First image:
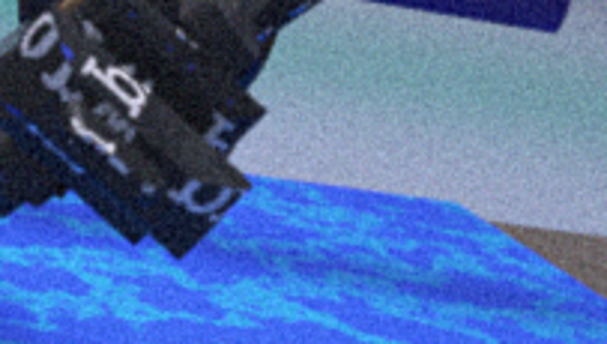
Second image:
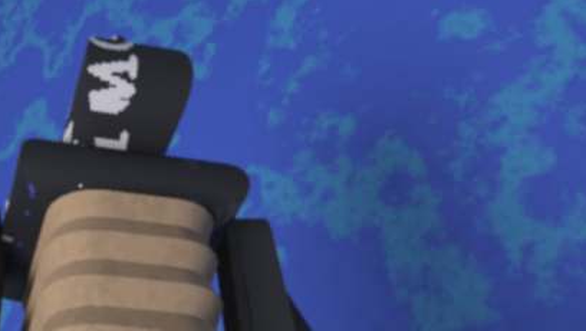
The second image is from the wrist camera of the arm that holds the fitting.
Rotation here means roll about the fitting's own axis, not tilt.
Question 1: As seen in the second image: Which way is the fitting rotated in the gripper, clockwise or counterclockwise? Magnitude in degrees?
12° clockwise
